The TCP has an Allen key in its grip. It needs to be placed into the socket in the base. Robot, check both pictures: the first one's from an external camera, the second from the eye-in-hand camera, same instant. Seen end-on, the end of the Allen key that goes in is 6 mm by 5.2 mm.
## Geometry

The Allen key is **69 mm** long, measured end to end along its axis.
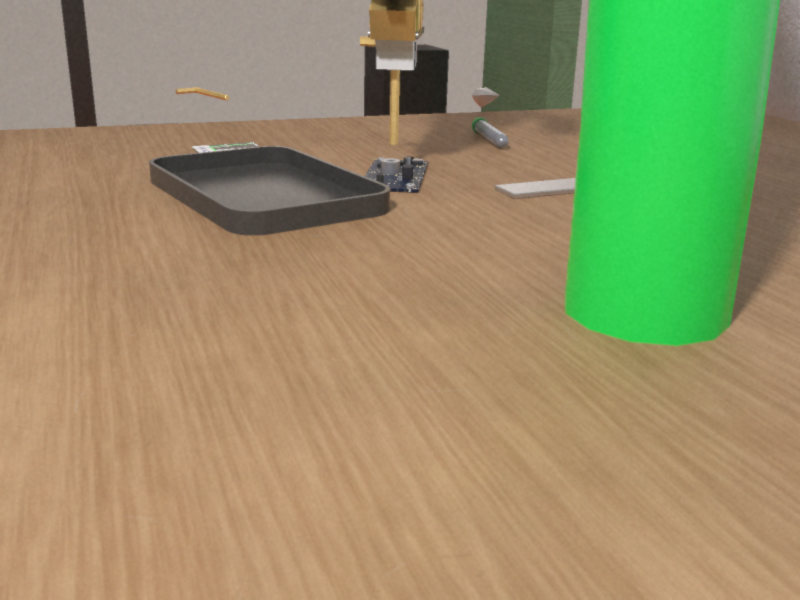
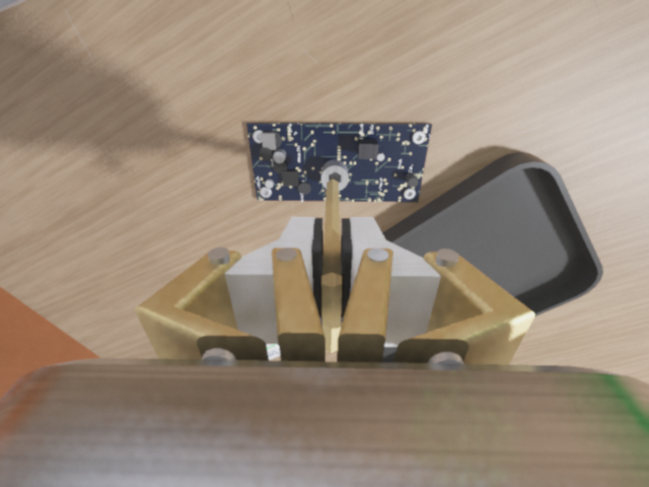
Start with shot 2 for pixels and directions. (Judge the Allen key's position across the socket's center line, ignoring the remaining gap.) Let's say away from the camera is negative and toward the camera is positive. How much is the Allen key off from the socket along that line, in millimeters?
+2 mm

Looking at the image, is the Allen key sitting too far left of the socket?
Yes

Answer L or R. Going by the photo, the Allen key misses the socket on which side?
L

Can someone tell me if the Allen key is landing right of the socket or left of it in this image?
It's landing left of it.
